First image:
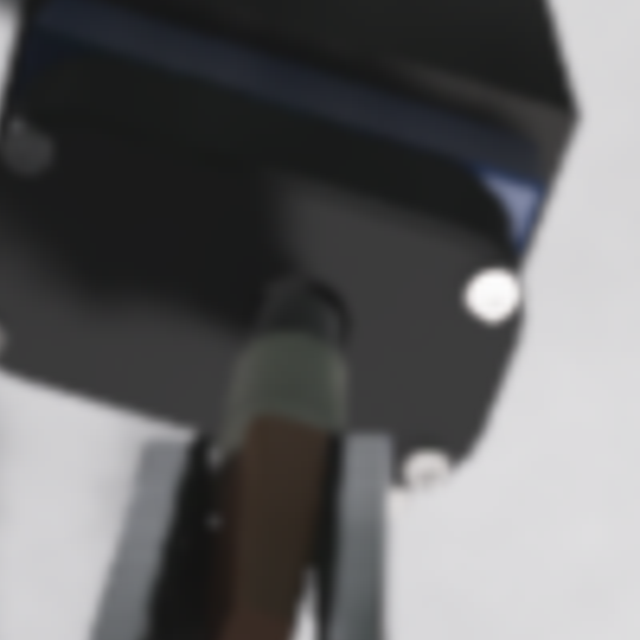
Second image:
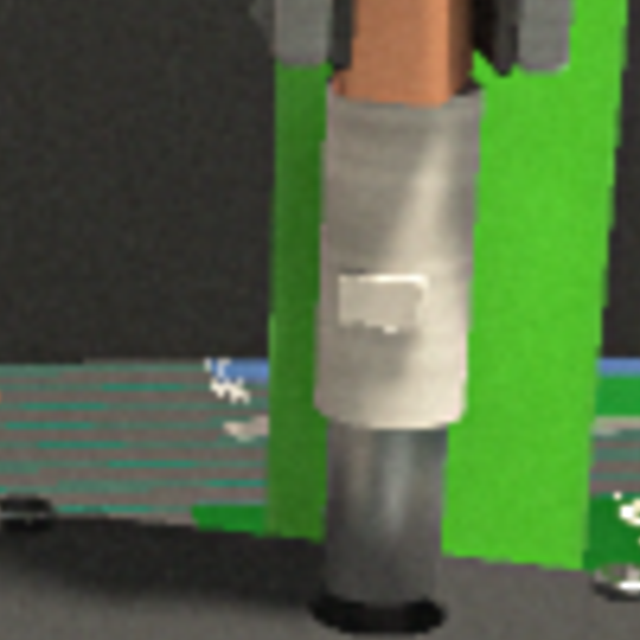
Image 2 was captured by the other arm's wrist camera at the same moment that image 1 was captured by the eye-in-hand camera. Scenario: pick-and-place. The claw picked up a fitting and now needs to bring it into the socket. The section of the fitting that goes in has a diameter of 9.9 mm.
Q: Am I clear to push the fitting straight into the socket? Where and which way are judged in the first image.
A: Yes. It's lined up and straight, so slide it straight in.
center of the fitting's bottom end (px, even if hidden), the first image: [297, 330]
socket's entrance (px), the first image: [298, 323]
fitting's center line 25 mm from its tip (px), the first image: [284, 420]
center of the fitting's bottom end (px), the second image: [380, 583]
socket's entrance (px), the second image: [379, 610]
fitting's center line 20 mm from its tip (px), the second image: [391, 356]
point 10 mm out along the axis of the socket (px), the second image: [384, 499]
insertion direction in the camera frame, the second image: [-0.06, 0.93, 0.37]
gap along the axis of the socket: 2 mm
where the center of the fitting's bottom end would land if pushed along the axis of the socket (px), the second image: [379, 610]
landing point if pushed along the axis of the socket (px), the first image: [298, 322]
